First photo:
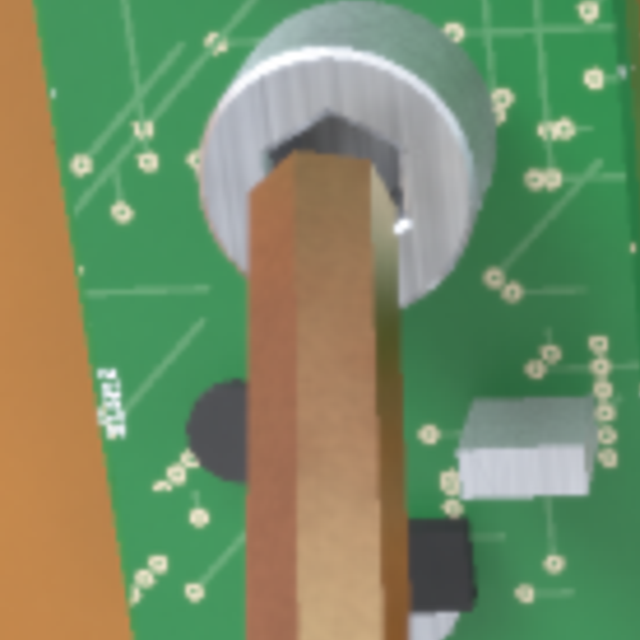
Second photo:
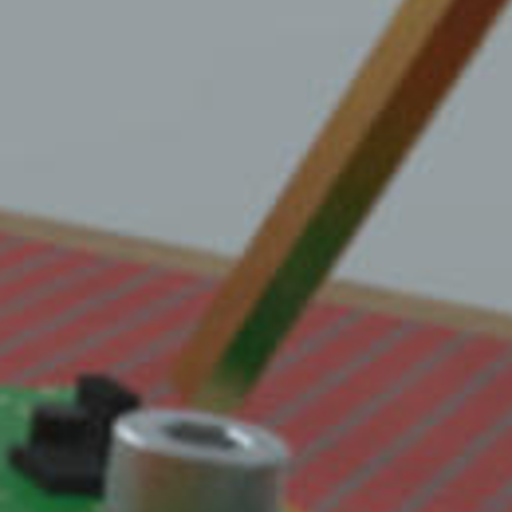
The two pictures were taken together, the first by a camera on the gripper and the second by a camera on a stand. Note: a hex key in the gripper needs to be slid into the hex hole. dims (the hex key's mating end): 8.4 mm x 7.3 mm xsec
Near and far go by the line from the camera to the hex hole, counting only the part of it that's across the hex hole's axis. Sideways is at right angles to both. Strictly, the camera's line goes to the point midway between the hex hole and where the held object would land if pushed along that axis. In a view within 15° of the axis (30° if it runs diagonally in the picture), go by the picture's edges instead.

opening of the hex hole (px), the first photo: (336, 187)
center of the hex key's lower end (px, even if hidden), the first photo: (322, 194)
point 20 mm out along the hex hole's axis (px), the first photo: (277, 306)
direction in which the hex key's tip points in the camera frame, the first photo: [-0.11, -0.80, 0.59]
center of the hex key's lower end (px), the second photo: (204, 391)
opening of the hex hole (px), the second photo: (203, 434)
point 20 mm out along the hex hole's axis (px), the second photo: (235, 233)
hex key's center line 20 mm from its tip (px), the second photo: (303, 239)
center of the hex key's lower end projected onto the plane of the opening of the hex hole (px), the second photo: (197, 431)
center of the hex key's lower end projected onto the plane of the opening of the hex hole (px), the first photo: (334, 172)
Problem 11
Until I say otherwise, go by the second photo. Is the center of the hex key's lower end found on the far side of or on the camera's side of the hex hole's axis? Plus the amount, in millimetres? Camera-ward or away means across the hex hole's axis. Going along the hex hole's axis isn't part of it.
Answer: 0.8 mm to the far side
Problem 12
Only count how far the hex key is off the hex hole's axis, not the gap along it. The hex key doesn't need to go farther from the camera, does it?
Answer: No, it doesn't.
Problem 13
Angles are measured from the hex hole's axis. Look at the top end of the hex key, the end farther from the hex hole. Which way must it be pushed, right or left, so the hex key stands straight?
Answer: Left
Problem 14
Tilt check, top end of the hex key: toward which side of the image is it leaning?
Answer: Right
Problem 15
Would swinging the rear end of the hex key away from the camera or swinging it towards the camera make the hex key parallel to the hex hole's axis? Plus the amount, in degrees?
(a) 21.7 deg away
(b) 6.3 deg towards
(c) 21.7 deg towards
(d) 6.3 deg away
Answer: a
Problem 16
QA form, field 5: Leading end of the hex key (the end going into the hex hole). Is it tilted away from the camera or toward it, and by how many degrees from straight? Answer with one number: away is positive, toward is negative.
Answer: 21.7°
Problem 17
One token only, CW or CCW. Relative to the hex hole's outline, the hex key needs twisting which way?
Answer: CW
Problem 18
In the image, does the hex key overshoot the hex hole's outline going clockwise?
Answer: No.
